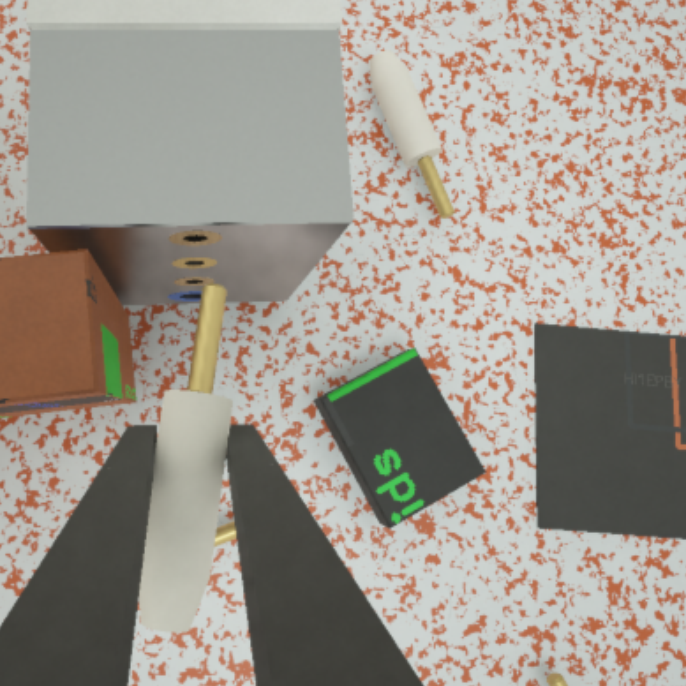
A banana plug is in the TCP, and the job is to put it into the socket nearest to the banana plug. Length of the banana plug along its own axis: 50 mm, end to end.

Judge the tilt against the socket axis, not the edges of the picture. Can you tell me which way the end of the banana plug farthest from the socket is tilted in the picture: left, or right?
Left

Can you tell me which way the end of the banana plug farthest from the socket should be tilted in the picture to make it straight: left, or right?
Right

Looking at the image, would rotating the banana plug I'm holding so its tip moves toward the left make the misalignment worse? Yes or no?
No

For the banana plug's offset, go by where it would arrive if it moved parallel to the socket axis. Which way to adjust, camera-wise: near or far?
Far.

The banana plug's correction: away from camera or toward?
Away from the camera.

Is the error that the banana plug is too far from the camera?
No

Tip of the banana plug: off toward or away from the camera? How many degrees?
Away, 5.8°

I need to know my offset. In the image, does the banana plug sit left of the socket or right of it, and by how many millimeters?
Right of it, 3.0 mm
